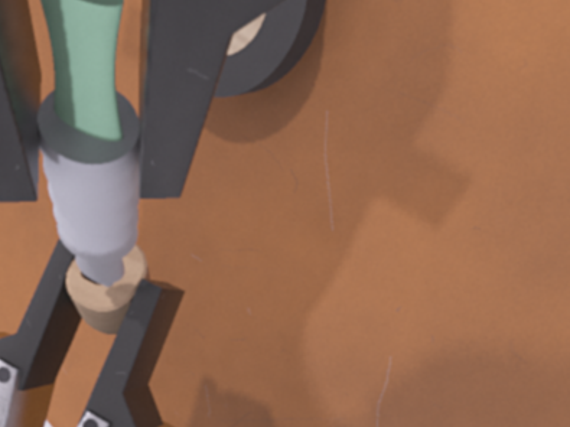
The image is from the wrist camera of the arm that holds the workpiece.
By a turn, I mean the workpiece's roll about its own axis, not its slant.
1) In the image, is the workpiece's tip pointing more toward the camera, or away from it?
Away
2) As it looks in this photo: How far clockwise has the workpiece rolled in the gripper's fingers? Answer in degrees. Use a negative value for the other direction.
29.2
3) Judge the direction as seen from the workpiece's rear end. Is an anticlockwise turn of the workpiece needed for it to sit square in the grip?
Yes
